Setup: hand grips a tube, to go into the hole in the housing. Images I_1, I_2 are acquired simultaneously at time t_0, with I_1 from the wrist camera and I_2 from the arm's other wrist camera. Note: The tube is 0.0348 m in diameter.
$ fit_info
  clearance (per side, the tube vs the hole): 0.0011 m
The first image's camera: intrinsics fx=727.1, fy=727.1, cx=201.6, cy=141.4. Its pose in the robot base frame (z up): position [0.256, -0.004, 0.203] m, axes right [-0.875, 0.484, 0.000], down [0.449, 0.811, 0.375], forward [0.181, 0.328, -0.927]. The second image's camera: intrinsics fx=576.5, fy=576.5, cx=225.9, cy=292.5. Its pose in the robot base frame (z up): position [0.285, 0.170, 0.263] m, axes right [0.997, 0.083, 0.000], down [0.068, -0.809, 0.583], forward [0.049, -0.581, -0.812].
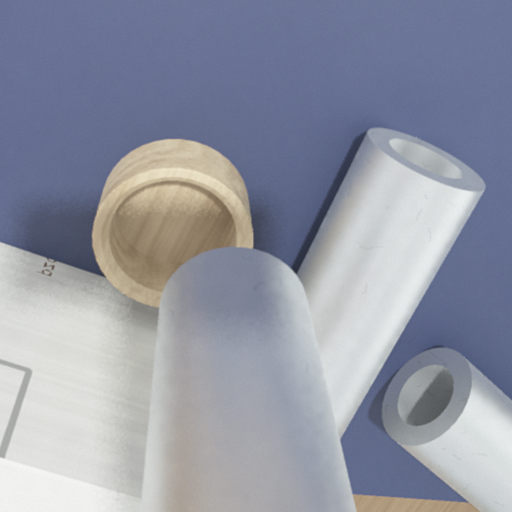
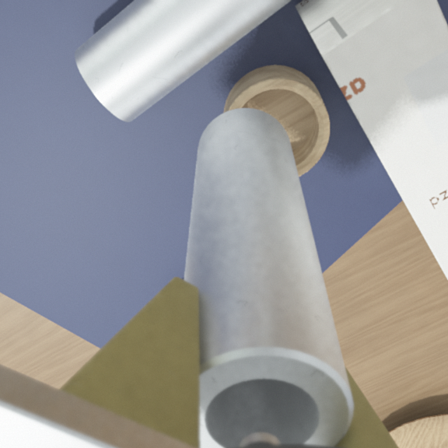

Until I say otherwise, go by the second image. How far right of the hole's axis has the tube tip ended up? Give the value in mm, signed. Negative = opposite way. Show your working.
Tip at (244, 154), hole at (276, 133)
Gap along the axis ≈ 38.0 mm
Pushed straight in, it lands at (242, 119)
Its miss has a component of 32.2 px left
Scale that way ≈ 2.35 px/mm
Offset = 32.2 / 2.35 = 13.7 mm
So: -13.7
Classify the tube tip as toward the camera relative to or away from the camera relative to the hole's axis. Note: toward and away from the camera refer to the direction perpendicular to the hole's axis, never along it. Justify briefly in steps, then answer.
The second image: tip at (244, 154), hole at (276, 133)
The first image: tip at (233, 311), hole at (172, 242)
Let g be the gap along the axis, d the offset away from the second image's camera, and s the offset to the right in the second image
s ≈ -13.7 mm
In the second image it looks 4.7 mm out along the axis: 0.35 g + 0.93 d + 0.07 s = 4.7
In the first image it looks 15.1 mm out along the axis: 0.5 g - 0.58 d + 0.64 s = 15.1
Solving: g = 38.1 mm, d = -8.3 mm
So: toward
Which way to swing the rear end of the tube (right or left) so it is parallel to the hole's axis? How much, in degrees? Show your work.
Tip at (244, 154)
50 mm back along its center line: (248, 219)
If it were straight, that would be at (248, 219)
The difference has a component of 0.0 px right
At about 3.33 px/mm, that's 0.0 / 3.33 = 0.0 mm
Its rear end leans asin(0.0 / 50) = 0° that way
So: 0 degrees
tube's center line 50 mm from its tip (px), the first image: (245, 484)
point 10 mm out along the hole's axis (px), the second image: (278, 142)
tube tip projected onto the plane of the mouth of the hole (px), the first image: (228, 232)
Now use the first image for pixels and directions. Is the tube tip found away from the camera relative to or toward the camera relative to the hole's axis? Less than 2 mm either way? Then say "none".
toward
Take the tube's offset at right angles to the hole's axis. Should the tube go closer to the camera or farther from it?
Farther
